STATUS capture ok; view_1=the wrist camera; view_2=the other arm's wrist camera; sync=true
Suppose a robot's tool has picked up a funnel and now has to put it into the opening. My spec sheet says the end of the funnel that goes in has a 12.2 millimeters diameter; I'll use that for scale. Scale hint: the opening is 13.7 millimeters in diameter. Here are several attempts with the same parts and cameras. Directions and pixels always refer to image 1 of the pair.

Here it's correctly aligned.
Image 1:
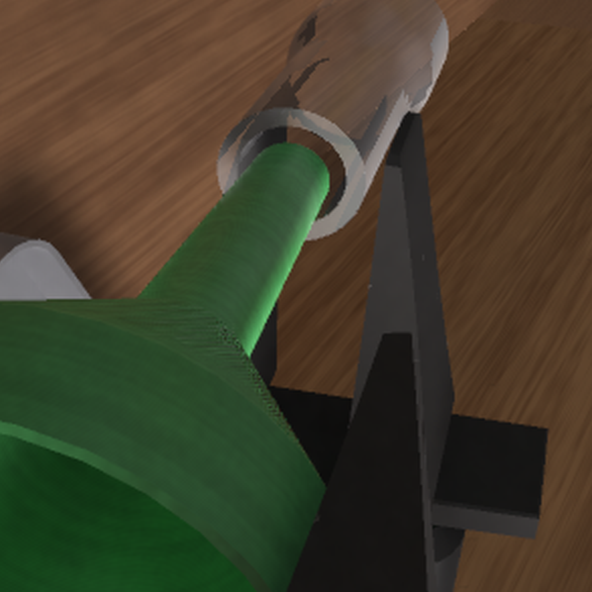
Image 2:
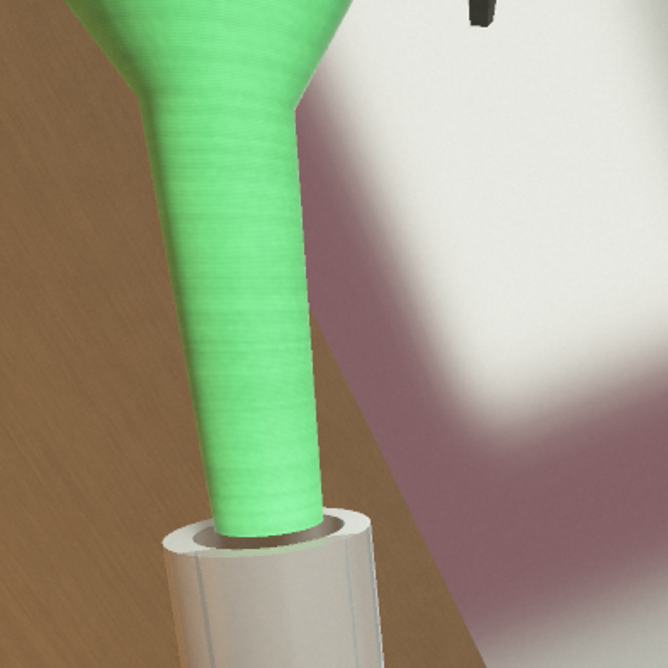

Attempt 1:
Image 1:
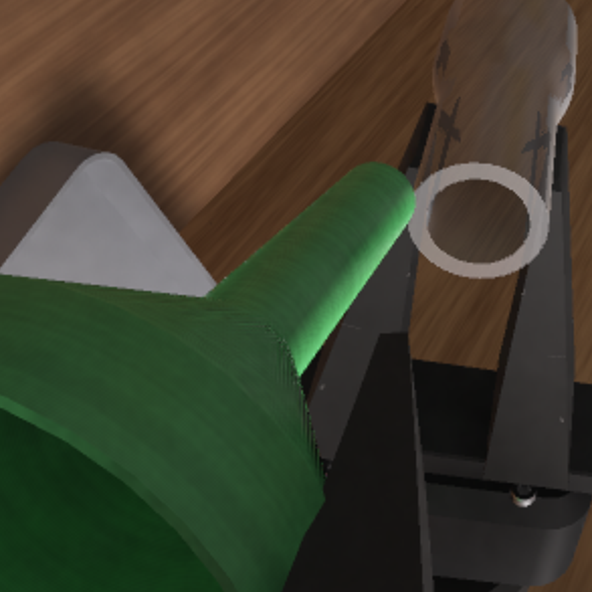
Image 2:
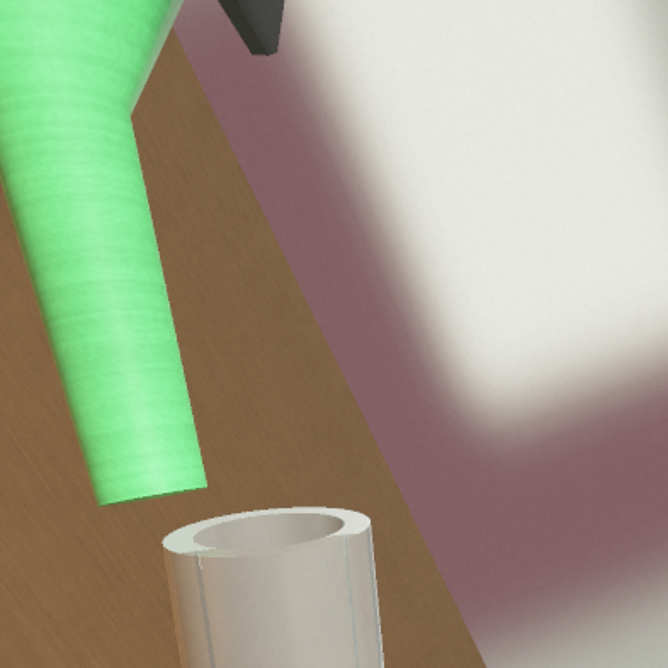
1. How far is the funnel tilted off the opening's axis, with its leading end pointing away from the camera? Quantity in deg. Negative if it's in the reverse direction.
8
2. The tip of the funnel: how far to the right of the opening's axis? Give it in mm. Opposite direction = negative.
-13.2
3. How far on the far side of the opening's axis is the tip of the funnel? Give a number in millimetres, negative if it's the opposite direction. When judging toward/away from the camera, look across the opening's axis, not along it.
-2.3
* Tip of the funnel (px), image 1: (377, 197)
